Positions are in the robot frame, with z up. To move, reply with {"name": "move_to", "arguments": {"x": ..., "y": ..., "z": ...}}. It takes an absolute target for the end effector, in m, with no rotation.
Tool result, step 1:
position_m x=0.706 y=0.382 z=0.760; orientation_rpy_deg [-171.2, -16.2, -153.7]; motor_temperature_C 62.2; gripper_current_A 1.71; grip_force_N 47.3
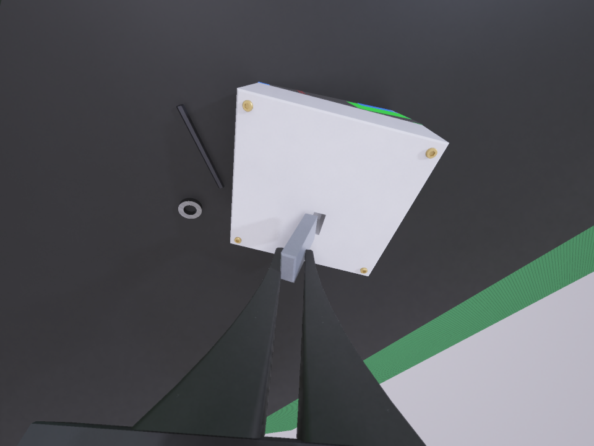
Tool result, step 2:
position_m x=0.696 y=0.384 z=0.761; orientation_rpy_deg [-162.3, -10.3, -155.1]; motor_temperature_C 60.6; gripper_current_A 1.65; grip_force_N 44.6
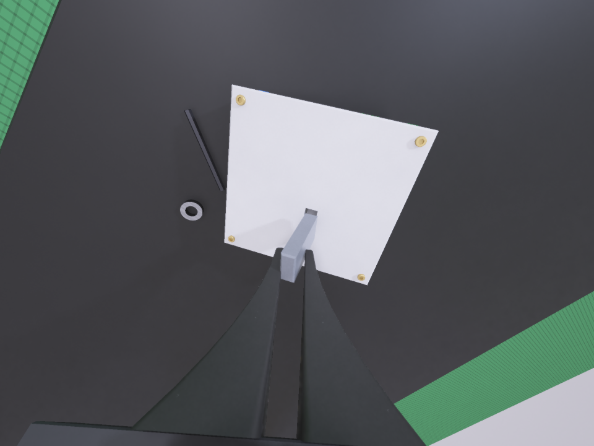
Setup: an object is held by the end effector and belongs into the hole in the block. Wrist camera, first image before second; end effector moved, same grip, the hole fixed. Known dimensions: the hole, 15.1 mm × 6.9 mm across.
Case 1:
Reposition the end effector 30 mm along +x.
{"name": "move_to", "arguments": {"x": 0.726, "y": 0.384, "z": 0.761}}
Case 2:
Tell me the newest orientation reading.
[-162.3, -10.3, -155.1]
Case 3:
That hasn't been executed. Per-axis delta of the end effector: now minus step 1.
x=-0.010 y=0.002 z=0.001
